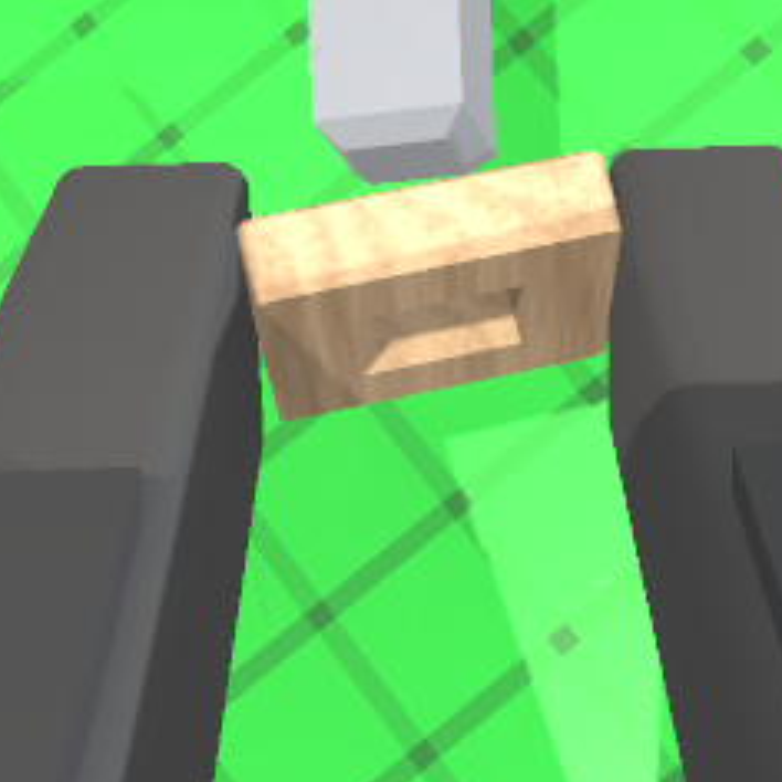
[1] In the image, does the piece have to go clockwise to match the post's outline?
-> No.

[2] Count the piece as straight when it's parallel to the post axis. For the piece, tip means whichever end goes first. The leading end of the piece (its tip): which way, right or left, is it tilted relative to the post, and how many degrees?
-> Left, 10°

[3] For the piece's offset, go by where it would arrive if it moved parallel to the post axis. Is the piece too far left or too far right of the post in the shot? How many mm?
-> Right, 0.8 mm

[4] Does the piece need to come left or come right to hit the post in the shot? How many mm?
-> Left, 0.8 mm

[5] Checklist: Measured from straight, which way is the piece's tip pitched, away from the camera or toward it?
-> The tip is pitched 3° away from the camera.
